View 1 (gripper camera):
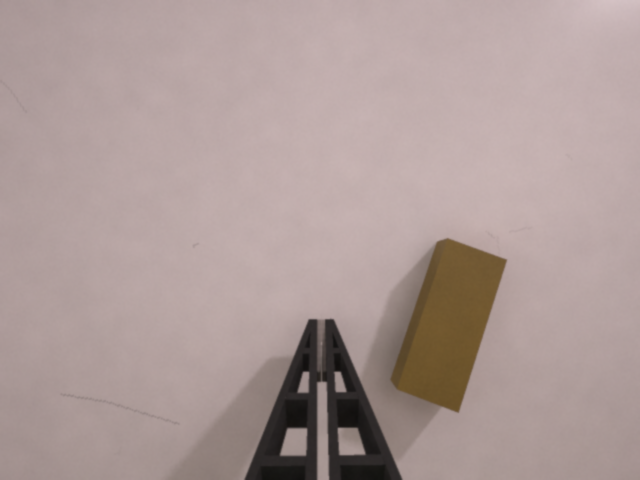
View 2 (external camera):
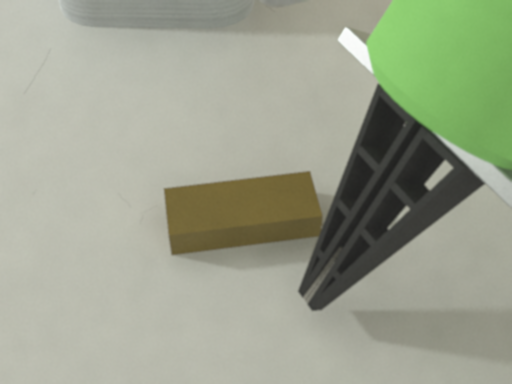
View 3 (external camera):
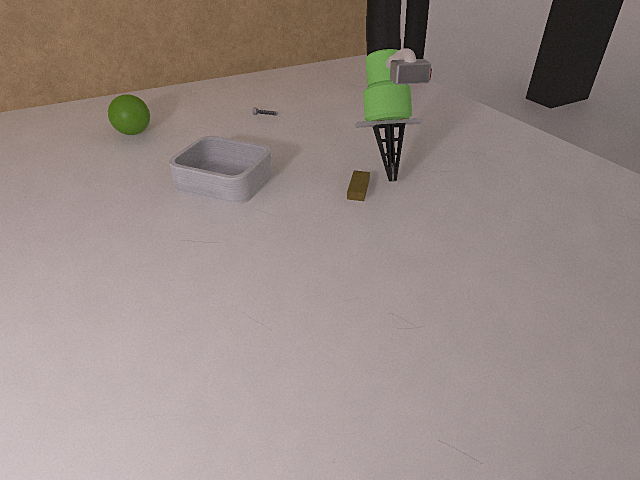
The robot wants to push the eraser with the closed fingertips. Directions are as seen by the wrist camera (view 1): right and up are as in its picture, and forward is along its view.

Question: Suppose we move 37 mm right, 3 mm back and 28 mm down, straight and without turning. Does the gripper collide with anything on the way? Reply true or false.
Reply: true
